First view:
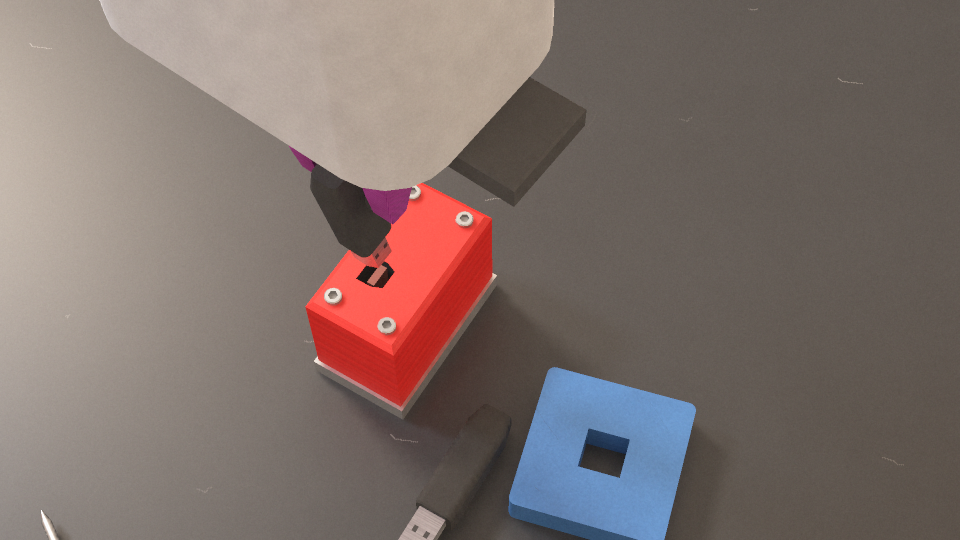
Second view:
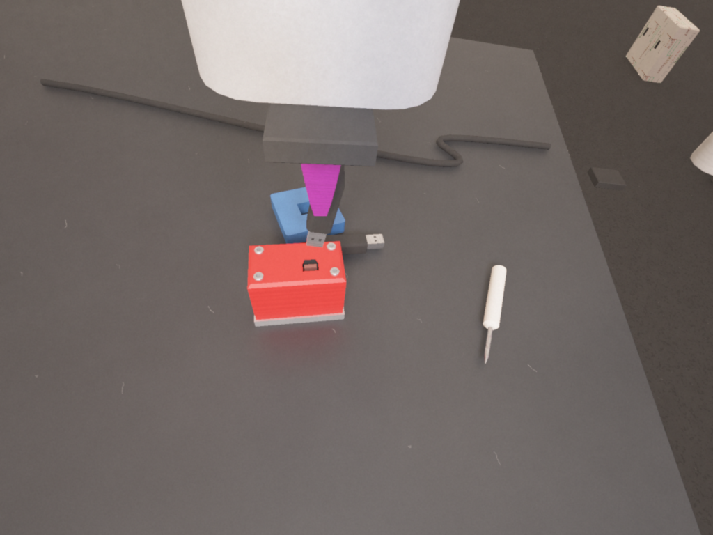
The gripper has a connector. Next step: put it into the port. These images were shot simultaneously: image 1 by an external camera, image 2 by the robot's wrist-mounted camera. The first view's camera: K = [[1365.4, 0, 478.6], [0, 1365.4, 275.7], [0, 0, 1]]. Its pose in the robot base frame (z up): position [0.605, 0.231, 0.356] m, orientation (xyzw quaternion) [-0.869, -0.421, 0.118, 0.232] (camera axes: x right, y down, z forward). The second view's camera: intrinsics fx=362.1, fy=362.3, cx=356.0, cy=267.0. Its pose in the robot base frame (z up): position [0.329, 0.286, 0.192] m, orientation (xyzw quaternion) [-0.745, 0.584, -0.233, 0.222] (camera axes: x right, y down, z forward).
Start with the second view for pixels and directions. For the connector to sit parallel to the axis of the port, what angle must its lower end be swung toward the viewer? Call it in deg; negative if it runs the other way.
2

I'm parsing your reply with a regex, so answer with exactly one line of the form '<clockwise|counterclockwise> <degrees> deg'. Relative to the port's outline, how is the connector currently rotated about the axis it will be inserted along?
clockwise 5 deg

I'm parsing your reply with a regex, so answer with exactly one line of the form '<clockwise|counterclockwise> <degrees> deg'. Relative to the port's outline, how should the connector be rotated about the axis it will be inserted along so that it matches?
counterclockwise 5 deg

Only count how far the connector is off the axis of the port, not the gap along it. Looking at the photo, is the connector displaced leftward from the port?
No

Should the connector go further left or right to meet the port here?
left

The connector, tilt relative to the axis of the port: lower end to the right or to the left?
Left

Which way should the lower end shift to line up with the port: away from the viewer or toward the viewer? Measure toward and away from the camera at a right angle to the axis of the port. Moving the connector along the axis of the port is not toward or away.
Toward
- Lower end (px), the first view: (374, 252)
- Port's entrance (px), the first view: (376, 273)
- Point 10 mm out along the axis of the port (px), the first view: (373, 254)
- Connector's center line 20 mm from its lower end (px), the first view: (358, 219)
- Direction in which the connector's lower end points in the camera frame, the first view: [0.13, 0.39, 0.91]
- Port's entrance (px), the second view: (310, 265)
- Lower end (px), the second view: (314, 241)
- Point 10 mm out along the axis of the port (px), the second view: (310, 253)
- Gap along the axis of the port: 1.62 cm
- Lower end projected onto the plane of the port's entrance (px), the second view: (314, 261)
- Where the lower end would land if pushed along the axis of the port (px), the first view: (379, 284)

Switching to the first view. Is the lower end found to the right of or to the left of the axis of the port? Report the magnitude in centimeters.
Right, 0.02 cm
